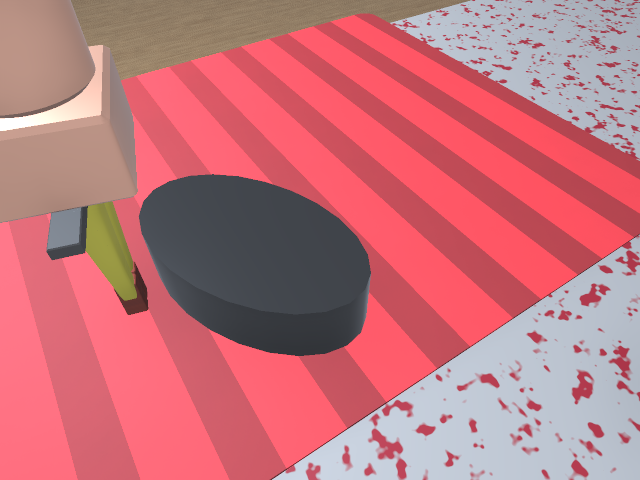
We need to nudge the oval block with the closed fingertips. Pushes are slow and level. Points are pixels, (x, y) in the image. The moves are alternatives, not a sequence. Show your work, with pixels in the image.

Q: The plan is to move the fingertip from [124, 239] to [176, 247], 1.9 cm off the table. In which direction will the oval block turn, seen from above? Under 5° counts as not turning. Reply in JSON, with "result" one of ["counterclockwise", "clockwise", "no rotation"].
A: Center of mass: [252, 257]
The line of the push goes through the center of mass.
That leaves almost no lever to turn it.
Answer: {"result": "no rotation"}

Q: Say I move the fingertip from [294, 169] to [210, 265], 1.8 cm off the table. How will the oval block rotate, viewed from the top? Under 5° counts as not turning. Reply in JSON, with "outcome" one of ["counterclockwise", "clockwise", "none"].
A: Center of mass: [252, 257]
Looking along the push, its line passes 2.1 cm right of the center of mass.
Pushing on the right turns it counterclockwise.
Answer: {"outcome": "counterclockwise"}
